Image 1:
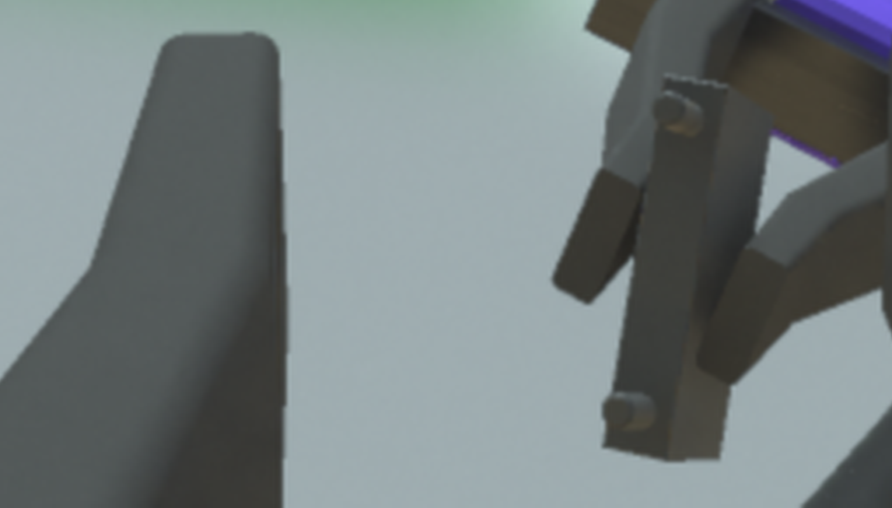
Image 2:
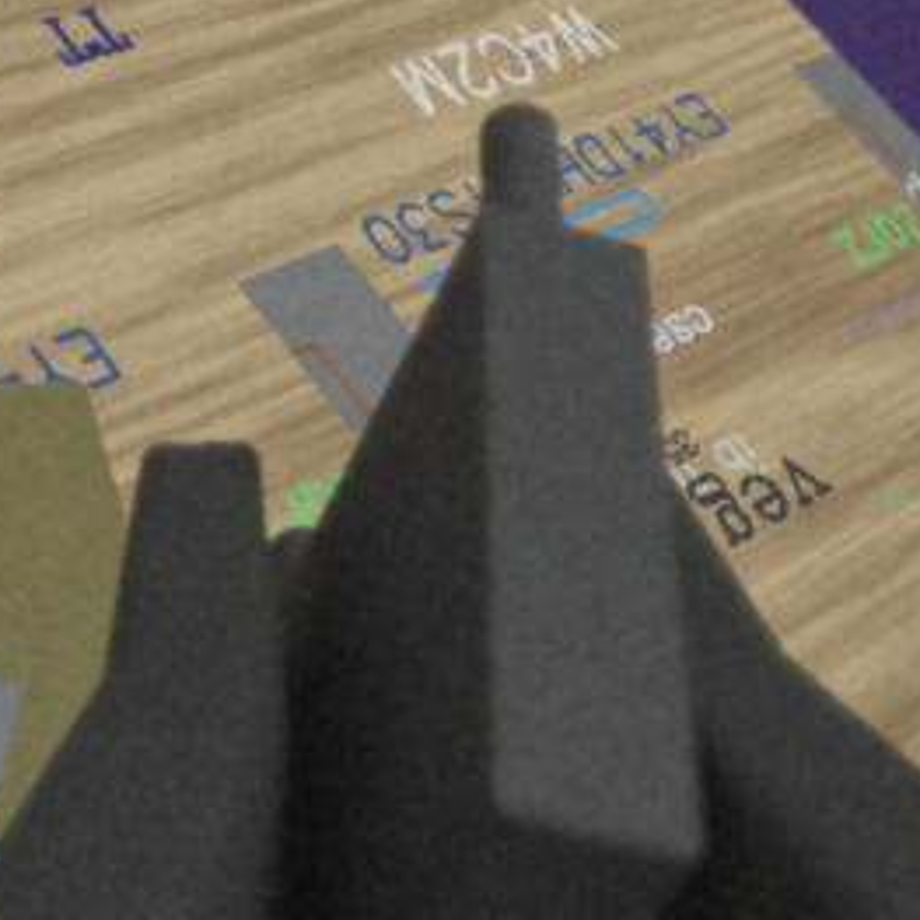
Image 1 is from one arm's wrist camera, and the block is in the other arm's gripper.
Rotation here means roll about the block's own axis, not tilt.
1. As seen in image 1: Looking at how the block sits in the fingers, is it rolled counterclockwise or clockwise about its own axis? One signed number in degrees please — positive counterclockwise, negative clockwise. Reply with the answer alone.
18
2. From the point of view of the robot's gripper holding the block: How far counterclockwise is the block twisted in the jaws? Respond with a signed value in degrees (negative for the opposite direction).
-18
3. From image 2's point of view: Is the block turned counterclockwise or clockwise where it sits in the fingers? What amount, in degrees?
18° clockwise
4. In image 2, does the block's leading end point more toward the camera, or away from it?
Away
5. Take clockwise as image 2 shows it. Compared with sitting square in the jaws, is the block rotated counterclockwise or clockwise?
Clockwise
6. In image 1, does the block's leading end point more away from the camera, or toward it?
Toward
